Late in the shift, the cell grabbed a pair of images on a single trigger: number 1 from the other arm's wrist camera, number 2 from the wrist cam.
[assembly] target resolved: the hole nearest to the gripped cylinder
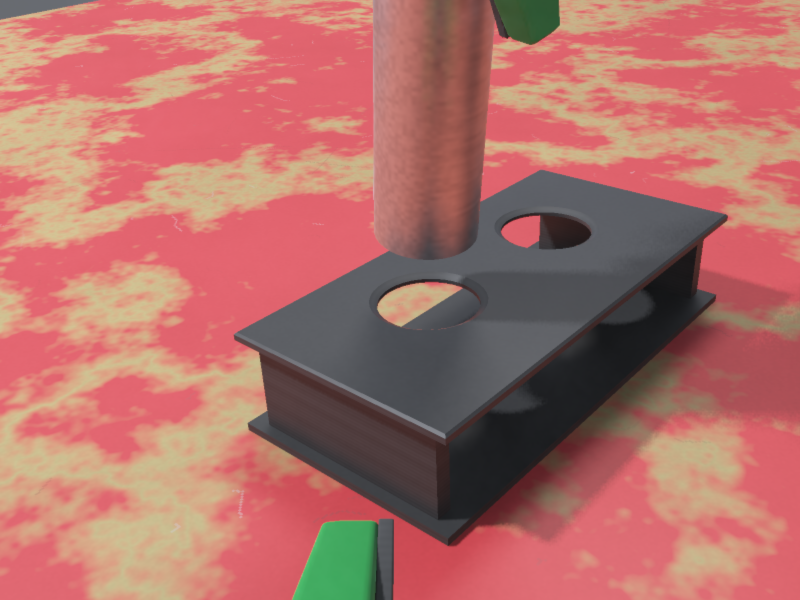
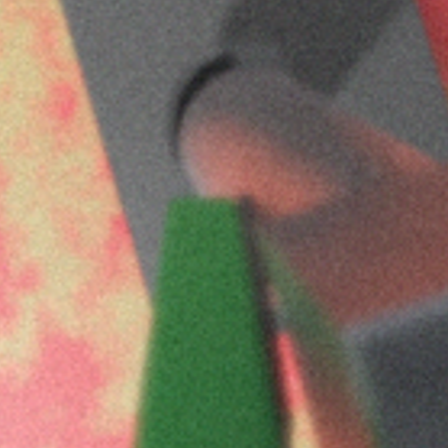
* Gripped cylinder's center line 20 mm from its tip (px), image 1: (430, 119)
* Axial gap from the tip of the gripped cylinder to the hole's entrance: 13 mm
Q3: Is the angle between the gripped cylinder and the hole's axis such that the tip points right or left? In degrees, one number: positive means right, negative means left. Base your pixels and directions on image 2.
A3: -9
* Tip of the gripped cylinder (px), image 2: (252, 140)
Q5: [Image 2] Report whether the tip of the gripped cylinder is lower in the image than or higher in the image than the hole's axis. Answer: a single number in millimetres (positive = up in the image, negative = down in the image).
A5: 0
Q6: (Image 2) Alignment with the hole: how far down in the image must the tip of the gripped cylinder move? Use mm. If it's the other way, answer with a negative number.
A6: 0
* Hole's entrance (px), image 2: (244, 121)
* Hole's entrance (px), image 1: (428, 299)
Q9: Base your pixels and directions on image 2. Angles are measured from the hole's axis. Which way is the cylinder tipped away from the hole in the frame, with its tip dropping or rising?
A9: rising
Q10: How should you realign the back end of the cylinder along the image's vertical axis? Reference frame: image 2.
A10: Tilt it up
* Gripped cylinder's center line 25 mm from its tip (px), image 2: (313, 197)
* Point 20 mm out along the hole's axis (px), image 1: (425, 191)
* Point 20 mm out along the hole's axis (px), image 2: (256, 151)
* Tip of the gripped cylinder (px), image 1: (425, 230)
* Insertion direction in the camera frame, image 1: [0.04, 0.87, 0.49]
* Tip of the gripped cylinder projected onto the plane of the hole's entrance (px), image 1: (428, 299)
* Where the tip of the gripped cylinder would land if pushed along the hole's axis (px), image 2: (244, 121)
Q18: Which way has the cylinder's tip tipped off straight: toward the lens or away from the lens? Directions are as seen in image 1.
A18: Away from the lens, by 8°.
